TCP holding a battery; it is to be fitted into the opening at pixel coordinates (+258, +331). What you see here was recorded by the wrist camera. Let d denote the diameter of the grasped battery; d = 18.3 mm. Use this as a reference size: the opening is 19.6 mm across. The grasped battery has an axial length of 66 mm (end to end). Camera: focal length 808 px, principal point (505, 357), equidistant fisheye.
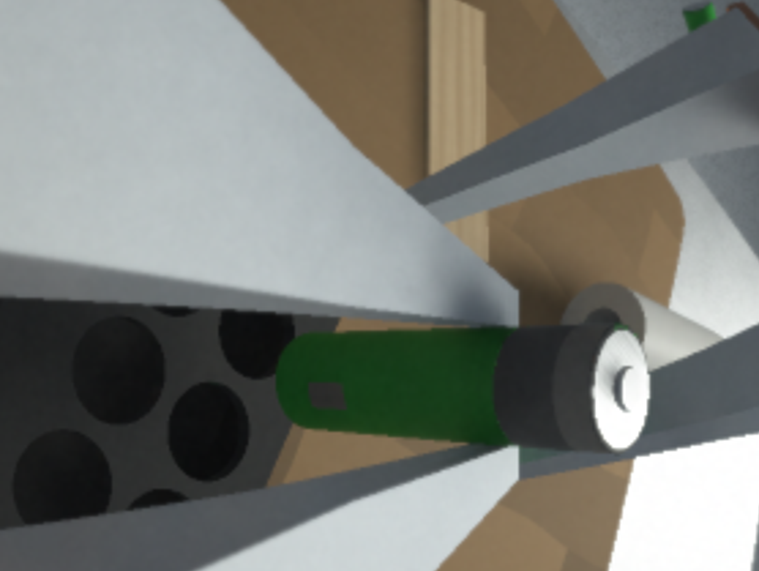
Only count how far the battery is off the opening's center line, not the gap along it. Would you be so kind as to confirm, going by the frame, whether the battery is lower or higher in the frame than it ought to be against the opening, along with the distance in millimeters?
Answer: Lower, 9.7 mm
